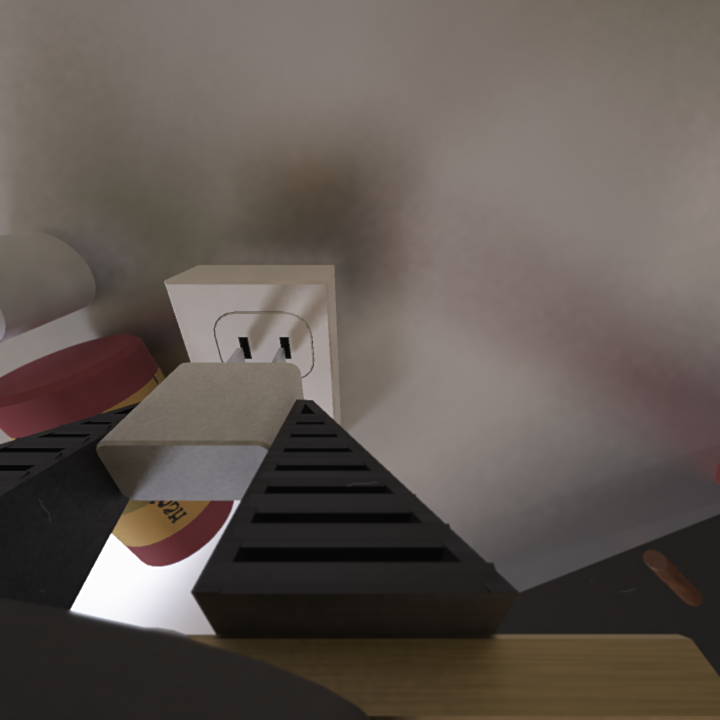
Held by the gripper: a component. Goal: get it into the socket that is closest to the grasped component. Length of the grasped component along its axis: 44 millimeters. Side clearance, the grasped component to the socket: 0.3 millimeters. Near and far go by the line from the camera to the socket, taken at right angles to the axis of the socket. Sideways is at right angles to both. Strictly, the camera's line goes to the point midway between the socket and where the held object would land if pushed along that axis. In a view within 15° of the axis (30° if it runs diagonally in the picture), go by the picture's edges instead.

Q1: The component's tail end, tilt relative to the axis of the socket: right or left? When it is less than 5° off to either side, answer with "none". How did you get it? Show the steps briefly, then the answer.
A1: Leading end at (262, 356)
30 mm back along its center line: (223, 421)
If it were straight, that would be at (223, 421)
The difference has a component of 0.1 px right
At about 4.71 px/mm, that's 0.1 / 4.71 = 0.0 mm
Its tail end leans asin(0.0 / 30) = 0° that way
Answer: none
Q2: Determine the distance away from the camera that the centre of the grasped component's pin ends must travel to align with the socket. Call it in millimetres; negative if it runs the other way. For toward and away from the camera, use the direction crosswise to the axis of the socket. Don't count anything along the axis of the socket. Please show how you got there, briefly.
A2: Leading end at (262, 356), socket at (265, 348)
Gap along the axis ≈ 2.1 mm
Pushed straight in, it lands at (264, 353)
Its miss has a component of 4.6 px farther from the camera
Scale that way ≈ 2.68 px/mm
Offset = 4.6 / 2.68 = 1.7 mm
Answer: -1.7
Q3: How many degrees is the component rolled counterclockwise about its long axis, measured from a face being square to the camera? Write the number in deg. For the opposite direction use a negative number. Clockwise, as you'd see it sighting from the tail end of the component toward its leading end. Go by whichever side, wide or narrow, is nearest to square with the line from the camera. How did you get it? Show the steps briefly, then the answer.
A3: Across its leading end, its midline runs from (239, 356) to (285, 356)
Square to the camera, that would run from (241, 344) to (283, 367)
So it's rolled about 34° counterclockwise
Answer: 34
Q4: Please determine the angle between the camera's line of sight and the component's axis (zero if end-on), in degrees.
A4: 34°
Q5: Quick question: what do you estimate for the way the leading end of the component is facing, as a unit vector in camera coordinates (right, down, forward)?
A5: [0.00, -0.50, 0.87]
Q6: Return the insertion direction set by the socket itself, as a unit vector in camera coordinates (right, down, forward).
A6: [0.00, -0.50, 0.87]
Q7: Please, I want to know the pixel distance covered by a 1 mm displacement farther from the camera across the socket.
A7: 2.7
